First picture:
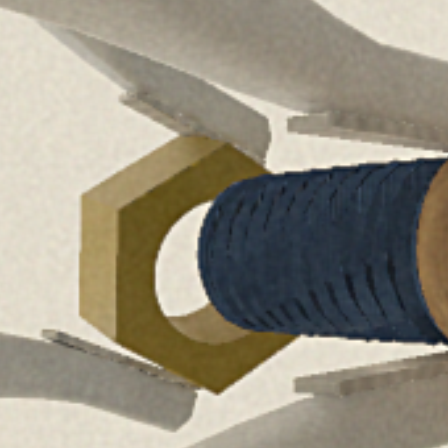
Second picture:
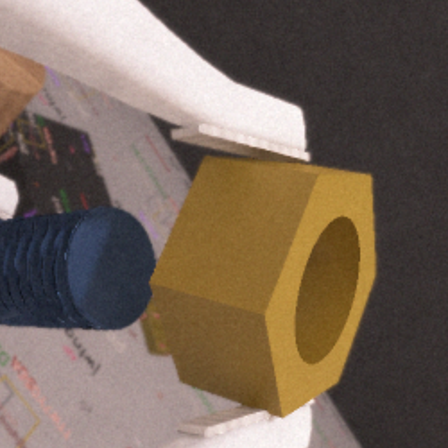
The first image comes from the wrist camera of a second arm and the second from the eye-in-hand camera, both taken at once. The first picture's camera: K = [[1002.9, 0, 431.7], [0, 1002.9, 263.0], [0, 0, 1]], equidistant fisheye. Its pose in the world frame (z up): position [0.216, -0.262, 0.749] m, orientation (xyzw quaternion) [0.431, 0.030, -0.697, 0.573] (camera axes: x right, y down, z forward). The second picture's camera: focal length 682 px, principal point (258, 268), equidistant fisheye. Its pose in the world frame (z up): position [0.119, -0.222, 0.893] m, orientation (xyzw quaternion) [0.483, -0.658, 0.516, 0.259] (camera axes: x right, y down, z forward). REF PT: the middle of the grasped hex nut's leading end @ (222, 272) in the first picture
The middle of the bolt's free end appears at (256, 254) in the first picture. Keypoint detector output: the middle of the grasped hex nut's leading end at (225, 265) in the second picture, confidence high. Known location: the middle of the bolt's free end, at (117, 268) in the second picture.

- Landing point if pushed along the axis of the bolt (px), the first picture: (295, 272)

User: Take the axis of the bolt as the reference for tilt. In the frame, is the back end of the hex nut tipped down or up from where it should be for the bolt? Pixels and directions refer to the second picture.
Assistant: down

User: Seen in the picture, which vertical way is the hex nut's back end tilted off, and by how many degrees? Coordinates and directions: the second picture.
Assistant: Down, 14°
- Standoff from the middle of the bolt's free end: 16.1 mm
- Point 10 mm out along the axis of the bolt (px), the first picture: (211, 254)
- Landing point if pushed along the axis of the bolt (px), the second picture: (146, 268)
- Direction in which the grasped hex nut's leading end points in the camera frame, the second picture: [-0.86, -0.21, 0.46]
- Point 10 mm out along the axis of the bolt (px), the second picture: (164, 266)

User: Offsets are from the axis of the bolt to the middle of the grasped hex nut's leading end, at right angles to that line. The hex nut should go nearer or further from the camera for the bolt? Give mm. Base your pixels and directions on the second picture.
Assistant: Nearer, 6.7 mm.

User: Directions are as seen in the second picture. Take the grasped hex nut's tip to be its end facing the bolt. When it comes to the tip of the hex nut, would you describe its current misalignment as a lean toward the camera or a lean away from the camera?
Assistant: Toward

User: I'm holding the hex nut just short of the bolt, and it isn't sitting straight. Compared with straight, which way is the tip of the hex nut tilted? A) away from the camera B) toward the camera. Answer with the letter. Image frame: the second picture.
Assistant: B
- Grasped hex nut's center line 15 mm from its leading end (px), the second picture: (317, 287)
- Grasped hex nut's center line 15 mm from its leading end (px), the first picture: (181, 254)
